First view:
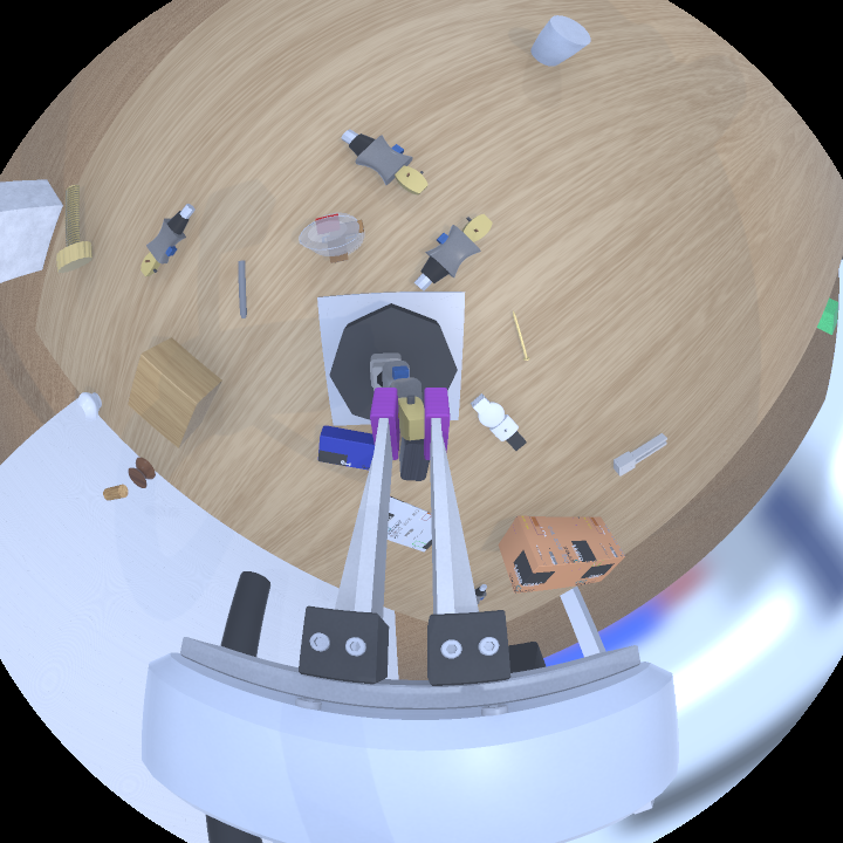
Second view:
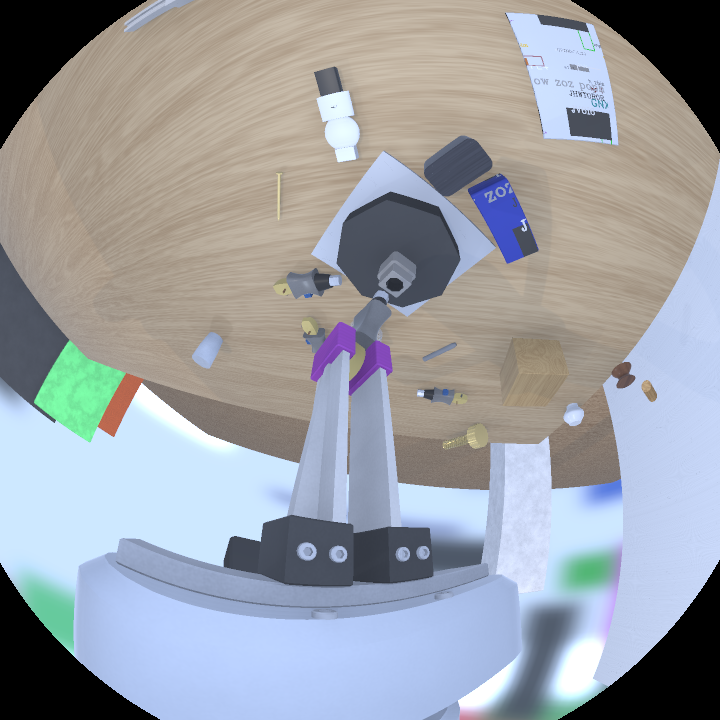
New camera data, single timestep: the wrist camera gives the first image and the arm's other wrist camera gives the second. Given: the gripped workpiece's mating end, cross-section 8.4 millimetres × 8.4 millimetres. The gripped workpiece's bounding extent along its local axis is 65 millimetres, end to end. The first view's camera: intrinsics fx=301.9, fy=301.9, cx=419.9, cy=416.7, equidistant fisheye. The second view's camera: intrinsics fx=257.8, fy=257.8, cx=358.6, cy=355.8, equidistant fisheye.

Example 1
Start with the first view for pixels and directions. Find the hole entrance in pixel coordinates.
[386, 379]
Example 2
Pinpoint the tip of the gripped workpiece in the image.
[390, 372]
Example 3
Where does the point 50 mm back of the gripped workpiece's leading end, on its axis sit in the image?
[408, 411]
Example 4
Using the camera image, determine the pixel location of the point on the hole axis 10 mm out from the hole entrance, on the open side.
[385, 386]
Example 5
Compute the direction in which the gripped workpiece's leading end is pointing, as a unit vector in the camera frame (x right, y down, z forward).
[-0.23, -0.45, 0.86]
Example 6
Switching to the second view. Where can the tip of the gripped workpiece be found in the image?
[382, 296]
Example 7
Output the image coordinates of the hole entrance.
[394, 284]
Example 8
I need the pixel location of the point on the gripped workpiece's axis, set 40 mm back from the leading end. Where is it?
[359, 341]
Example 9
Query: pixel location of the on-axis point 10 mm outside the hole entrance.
[392, 295]
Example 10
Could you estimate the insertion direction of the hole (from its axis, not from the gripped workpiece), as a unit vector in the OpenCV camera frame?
[0.21, -0.78, 0.58]
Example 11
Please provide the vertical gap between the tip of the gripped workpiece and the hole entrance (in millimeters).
7.5 mm
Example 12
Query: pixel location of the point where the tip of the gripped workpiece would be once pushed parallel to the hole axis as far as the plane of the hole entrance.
[383, 288]
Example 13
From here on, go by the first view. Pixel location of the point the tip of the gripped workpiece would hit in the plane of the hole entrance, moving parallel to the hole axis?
[390, 367]
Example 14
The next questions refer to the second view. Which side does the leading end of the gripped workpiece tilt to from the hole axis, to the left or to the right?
right
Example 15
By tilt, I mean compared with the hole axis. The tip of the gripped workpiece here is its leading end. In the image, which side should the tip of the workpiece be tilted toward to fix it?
Left
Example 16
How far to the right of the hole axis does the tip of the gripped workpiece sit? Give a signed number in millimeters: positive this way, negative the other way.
-5.9
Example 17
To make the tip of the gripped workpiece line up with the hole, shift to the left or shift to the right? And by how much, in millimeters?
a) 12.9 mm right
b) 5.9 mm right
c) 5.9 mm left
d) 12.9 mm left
b
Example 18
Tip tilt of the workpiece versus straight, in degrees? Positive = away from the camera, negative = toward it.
+2°
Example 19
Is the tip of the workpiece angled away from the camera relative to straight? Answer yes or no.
yes
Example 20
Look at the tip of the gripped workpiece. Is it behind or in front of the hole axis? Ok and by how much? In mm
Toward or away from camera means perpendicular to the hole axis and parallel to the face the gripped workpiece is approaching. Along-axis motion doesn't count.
behind, 4.8 mm
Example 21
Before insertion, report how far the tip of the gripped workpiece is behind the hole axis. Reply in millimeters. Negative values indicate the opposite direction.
4.8
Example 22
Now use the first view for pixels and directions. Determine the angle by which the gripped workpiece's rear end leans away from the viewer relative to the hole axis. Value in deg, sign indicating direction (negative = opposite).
-3
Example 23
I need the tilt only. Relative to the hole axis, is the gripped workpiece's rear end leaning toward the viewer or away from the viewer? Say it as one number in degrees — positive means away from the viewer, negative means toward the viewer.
-3
